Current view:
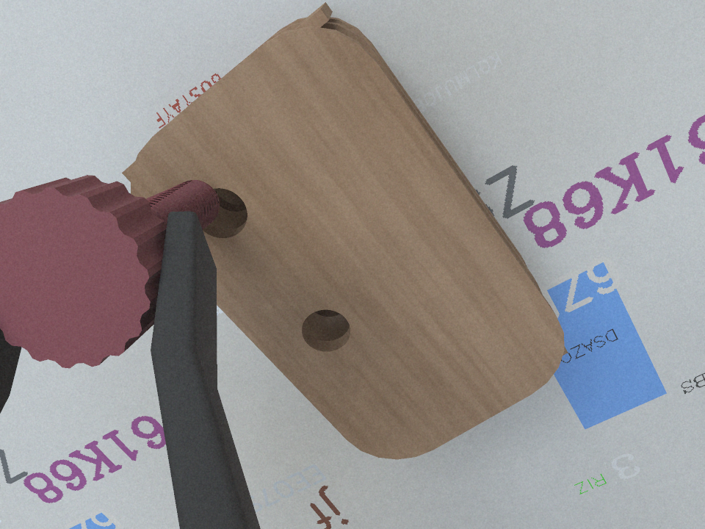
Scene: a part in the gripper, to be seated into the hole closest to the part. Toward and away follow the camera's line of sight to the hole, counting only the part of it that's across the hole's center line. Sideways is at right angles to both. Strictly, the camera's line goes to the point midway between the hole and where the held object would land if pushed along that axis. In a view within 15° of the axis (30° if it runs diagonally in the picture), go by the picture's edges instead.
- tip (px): [196, 203]
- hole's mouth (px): [220, 213]
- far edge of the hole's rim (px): [208, 234]
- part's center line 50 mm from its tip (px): [95, 260]
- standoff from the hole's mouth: 1 mm
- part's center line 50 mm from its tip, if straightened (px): [132, 301]
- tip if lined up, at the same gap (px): [219, 215]
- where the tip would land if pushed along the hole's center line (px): [197, 201]
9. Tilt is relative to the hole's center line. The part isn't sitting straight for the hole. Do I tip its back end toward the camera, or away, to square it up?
Away
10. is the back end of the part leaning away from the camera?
no
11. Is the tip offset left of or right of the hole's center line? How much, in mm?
left, 6 mm
